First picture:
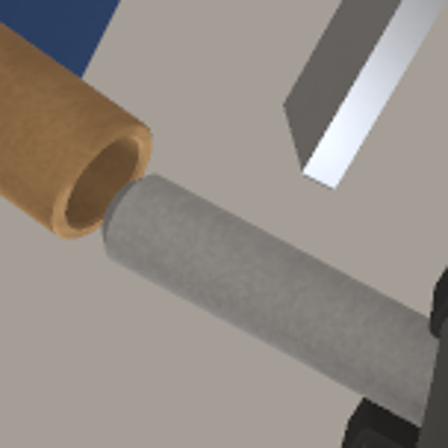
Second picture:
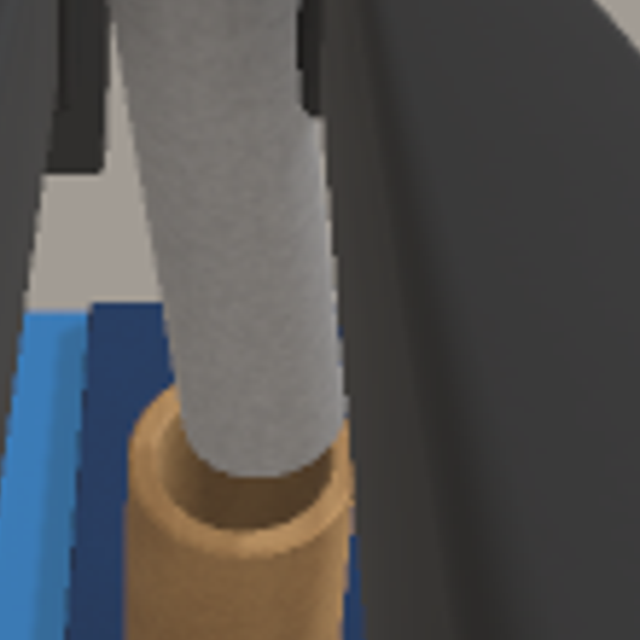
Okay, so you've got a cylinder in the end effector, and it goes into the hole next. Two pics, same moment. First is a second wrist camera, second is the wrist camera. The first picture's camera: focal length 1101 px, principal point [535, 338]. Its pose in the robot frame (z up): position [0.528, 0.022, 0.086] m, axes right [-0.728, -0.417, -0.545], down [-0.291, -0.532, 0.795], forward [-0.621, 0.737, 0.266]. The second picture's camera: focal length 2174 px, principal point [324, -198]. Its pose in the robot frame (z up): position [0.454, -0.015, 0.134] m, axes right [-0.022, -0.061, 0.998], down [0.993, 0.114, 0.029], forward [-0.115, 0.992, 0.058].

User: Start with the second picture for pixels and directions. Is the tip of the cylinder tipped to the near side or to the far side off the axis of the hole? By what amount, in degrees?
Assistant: far side, 1°

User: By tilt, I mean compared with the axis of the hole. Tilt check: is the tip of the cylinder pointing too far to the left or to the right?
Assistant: right

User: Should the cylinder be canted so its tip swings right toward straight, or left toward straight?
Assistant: Left
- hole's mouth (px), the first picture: [106, 183]
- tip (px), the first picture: [123, 211]
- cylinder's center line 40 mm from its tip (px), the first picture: [393, 355]
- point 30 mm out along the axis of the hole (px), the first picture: [294, 316]
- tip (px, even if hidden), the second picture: [266, 425]
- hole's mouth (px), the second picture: [242, 454]
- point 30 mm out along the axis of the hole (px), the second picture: [257, 183]
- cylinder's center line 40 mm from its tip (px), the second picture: [212, 42]
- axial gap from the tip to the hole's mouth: 3.9 mm
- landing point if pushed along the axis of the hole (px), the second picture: [264, 457]
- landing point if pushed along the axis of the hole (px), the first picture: [99, 194]

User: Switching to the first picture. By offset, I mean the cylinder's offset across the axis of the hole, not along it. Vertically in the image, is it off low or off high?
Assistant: Low

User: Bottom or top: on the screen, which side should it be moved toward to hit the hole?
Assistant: top
